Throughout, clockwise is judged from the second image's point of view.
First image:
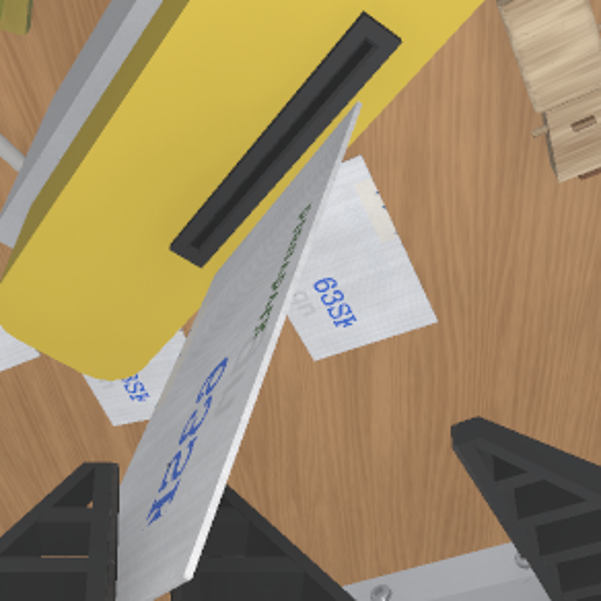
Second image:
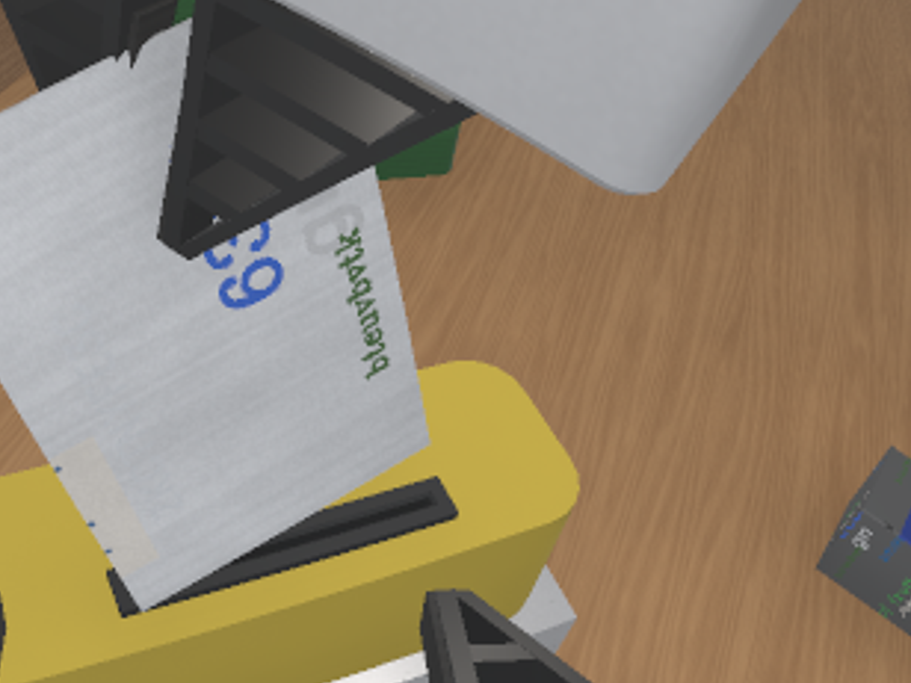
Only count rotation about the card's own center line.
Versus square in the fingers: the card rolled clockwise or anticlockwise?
clockwise

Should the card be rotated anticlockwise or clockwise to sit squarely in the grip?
anticlockwise

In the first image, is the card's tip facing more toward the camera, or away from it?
away
